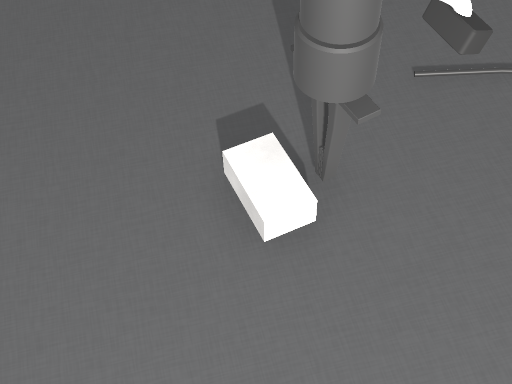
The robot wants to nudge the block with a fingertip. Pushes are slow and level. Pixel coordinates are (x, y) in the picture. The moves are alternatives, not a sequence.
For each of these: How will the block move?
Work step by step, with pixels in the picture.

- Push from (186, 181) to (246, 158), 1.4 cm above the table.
Center of mass: (268, 185)
Looking along the push, its line passes 3.8 cm left of the center of mass.
Pushing on the left turns it clockwise.
Answer: It slides, and turns clockwise by about 25° (seen from above).

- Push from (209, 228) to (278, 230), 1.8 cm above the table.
Center of mass: (268, 185)
Looking along the push, its line passes 5.0 cm right of the center of mass.
Pushing on the right turns it counterclockwise.
Answer: It slides, and turns counterclockwise by about 15° (seen from above).
